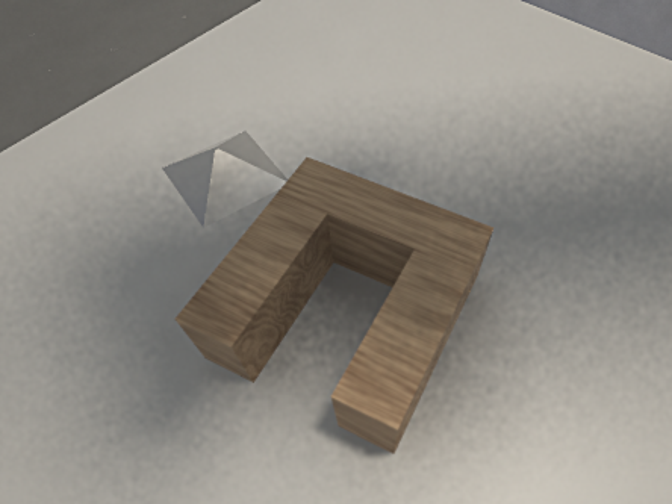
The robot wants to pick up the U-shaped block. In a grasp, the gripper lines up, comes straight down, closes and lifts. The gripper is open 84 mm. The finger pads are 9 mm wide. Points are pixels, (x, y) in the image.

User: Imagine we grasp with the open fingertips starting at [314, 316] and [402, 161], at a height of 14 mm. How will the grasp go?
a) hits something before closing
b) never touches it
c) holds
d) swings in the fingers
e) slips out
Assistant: c
